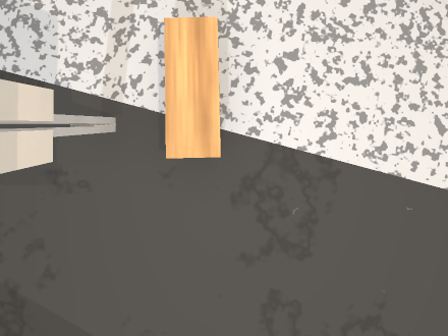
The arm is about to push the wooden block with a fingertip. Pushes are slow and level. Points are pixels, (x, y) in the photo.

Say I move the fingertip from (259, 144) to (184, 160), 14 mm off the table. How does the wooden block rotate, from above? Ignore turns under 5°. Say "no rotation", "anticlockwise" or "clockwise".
clockwise
